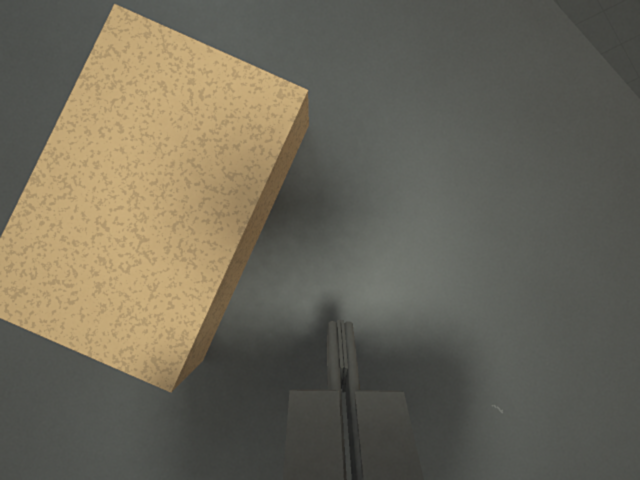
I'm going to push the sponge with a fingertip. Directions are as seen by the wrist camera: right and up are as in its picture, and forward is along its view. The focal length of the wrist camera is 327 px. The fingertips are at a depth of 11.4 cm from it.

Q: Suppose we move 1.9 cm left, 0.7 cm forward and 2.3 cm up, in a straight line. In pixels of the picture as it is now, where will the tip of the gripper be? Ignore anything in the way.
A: (286, 265)

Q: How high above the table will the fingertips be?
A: 1.7 cm

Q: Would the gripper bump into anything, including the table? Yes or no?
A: No

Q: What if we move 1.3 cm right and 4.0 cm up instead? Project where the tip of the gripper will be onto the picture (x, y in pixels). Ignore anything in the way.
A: (377, 217)

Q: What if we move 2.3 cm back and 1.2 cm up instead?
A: (344, 312)
